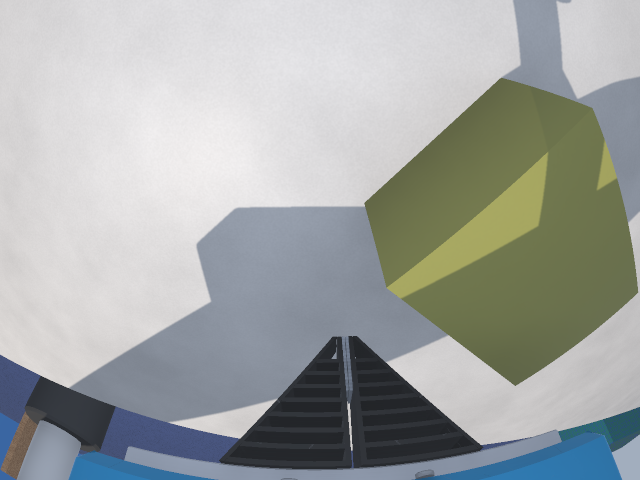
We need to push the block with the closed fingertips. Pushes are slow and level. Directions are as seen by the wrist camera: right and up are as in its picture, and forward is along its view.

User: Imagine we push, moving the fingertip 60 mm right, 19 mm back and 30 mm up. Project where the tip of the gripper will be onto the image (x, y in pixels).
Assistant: [518, 267]

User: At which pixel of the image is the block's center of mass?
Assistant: [523, 251]

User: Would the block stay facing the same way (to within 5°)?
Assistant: No.
